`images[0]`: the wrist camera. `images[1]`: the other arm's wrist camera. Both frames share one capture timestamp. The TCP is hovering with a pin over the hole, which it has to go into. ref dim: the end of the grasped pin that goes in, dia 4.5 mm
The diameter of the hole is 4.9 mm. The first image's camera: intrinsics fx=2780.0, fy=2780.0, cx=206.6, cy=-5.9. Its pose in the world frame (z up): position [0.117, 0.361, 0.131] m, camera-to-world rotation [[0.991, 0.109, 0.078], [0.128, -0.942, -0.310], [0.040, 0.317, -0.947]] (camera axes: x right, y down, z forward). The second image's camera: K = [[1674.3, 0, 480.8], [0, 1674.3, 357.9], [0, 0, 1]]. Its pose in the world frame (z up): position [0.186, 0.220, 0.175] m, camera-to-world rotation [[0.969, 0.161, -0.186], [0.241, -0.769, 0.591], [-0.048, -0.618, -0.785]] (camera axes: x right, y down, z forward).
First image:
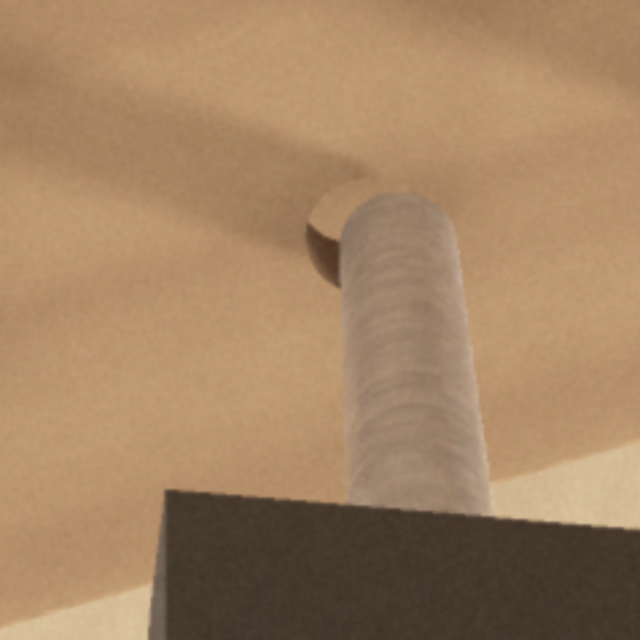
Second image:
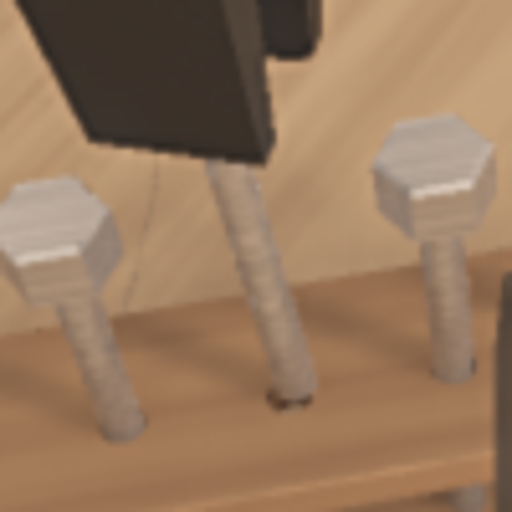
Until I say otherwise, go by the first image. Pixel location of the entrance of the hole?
(368, 236)
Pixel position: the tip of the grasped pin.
(398, 246)
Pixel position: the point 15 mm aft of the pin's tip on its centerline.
(411, 409)
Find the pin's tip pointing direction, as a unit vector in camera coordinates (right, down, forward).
[0.04, -0.27, 0.96]
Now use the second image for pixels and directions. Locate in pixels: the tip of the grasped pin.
(297, 384)
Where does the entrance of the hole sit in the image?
(289, 396)
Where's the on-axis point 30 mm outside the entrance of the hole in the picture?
(245, 204)
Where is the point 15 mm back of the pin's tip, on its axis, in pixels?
(267, 289)
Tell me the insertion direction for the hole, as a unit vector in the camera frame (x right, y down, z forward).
[0.05, 0.62, 0.78]
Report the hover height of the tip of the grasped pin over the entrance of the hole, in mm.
2 mm
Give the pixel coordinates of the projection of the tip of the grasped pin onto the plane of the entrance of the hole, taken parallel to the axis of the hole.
(299, 394)
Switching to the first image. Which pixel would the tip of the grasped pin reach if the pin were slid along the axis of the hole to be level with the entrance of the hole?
(393, 229)
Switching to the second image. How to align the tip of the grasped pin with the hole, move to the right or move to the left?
left
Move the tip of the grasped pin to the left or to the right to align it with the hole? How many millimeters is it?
left, 1 mm
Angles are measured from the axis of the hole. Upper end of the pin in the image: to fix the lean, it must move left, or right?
right
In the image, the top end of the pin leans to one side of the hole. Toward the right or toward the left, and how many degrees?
Toward the left, 3°
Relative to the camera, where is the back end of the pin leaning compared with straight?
Away from the camera
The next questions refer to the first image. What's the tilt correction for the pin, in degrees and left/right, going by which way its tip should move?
4° left
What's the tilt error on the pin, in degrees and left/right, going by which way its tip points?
4° right
